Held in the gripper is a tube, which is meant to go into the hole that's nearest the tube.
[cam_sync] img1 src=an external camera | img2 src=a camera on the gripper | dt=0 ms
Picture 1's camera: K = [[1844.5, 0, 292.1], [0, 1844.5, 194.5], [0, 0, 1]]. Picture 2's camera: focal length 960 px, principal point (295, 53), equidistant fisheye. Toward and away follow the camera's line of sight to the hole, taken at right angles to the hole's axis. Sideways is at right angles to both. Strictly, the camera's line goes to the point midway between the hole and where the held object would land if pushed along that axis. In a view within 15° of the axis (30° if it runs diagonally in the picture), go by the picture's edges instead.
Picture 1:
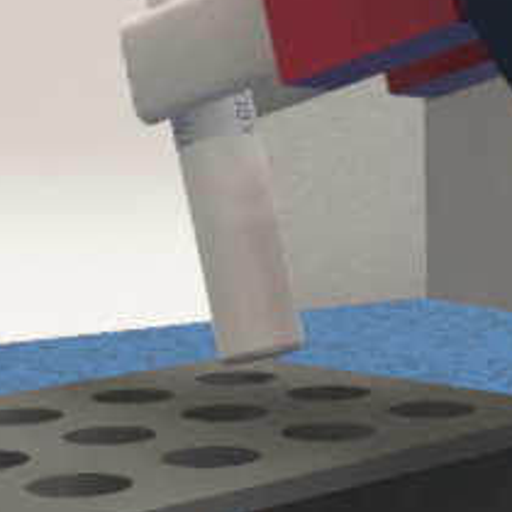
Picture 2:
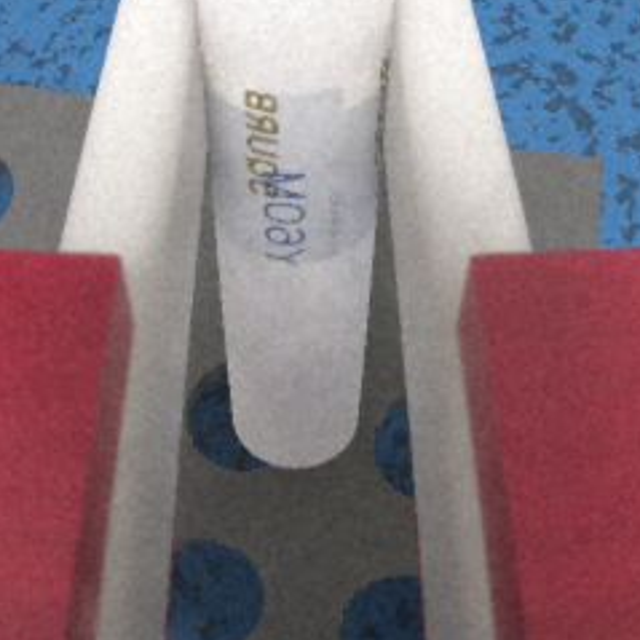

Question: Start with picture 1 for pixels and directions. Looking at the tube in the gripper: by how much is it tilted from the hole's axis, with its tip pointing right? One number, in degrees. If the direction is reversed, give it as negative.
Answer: 10

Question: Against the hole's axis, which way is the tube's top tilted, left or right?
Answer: left
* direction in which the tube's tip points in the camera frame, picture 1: [0.21, 0.97, -0.15]
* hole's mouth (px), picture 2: (243, 414)
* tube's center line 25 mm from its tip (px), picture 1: (238, 236)
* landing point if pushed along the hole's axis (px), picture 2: (300, 434)
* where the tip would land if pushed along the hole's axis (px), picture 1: (264, 407)
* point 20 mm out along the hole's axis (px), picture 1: (222, 313)
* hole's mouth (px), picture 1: (224, 413)
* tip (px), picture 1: (263, 356)
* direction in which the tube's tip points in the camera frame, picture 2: [0.00, 0.80, 0.60]
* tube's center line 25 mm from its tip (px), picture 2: (295, 312)

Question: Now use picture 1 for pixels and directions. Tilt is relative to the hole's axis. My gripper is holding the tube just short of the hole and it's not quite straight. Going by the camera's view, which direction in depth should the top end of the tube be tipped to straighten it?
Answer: Toward the camera
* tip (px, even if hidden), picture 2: (295, 417)
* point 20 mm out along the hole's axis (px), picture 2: (225, 375)
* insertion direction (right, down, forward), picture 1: [0.02, 1.00, 0.07]

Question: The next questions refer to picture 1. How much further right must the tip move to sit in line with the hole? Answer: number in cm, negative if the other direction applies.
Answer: -0.80

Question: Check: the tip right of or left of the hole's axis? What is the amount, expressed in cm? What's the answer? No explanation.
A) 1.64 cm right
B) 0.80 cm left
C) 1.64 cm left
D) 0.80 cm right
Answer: D

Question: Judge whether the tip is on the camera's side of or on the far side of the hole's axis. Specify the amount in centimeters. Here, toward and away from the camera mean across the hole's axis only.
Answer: far side, 0.49 cm

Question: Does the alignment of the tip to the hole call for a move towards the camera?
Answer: yes

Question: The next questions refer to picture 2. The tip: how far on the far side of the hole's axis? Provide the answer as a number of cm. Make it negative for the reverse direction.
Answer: -0.63

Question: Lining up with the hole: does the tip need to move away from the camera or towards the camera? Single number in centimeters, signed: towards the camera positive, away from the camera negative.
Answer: -0.63
